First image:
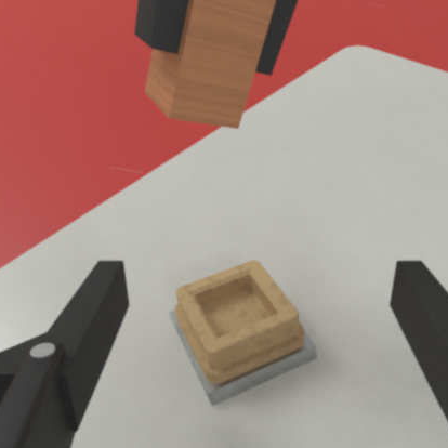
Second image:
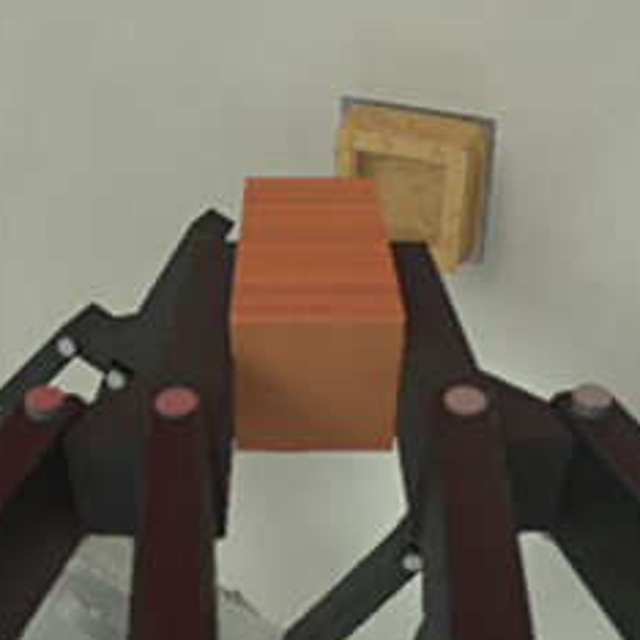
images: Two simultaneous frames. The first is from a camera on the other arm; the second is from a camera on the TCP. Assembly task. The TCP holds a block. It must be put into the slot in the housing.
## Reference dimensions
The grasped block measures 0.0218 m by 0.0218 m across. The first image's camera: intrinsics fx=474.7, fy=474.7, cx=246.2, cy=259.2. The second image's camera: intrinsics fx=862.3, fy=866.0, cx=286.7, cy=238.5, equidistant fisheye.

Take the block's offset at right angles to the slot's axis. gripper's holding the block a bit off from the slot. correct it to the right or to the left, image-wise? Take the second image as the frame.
to the left

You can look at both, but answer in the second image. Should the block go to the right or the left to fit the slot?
It should go to the left.

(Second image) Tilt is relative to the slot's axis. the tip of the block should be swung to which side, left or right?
right

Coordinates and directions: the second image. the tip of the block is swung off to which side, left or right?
left

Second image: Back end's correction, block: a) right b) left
b

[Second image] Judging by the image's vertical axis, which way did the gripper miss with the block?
Up

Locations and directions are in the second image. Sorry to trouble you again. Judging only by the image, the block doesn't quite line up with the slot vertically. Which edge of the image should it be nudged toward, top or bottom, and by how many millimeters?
Bottom, 20.9 mm

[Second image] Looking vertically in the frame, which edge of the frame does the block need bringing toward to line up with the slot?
The bottom edge
